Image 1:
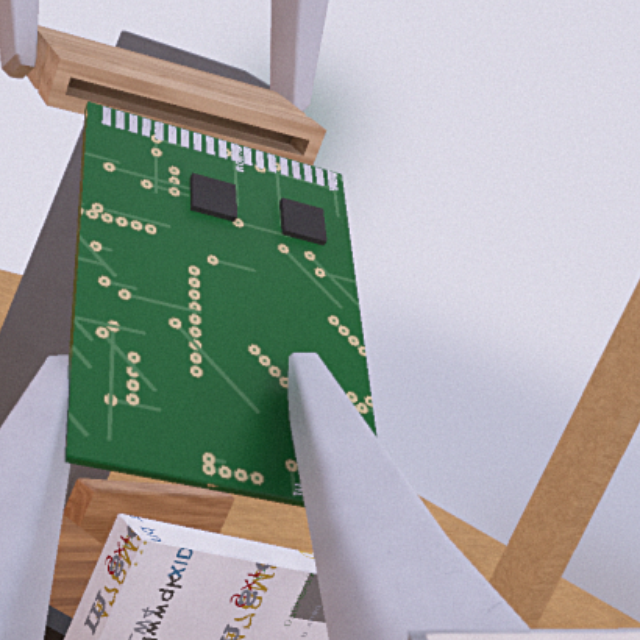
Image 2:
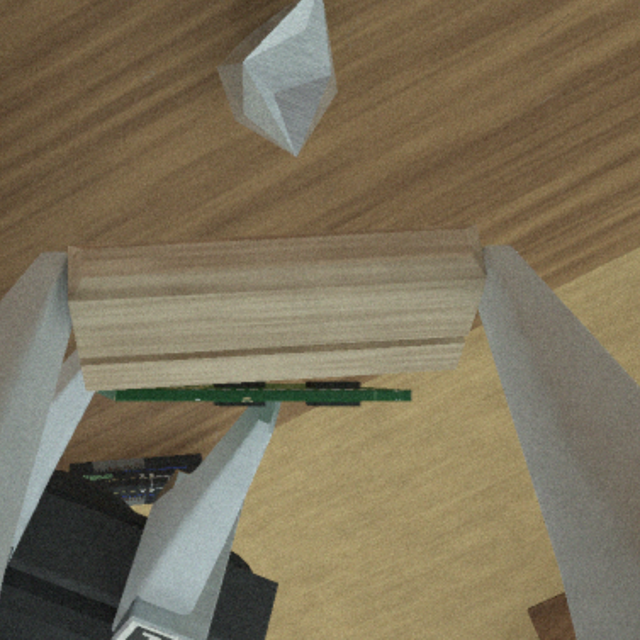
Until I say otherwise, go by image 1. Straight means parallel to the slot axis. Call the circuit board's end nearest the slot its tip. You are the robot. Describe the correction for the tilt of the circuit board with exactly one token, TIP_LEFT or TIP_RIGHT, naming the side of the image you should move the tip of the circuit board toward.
TIP_LEFT
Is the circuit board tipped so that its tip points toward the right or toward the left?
Its tip points toward the right.
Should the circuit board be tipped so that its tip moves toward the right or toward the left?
Its tip should move toward the left.
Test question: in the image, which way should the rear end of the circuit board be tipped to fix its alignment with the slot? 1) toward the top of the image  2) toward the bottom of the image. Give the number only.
1
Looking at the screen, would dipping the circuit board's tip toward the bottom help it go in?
Yes
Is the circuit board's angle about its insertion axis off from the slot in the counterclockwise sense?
Yes.
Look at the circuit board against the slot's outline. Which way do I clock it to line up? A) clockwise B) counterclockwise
A
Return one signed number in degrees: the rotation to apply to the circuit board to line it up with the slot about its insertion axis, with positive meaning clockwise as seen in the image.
2
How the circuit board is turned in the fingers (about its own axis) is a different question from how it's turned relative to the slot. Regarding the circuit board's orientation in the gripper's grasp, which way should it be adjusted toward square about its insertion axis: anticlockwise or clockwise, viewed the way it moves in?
Anticlockwise
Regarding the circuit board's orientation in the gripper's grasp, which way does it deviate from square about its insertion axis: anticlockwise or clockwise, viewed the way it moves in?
Clockwise
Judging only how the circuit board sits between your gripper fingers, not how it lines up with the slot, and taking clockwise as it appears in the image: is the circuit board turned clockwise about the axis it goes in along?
Yes
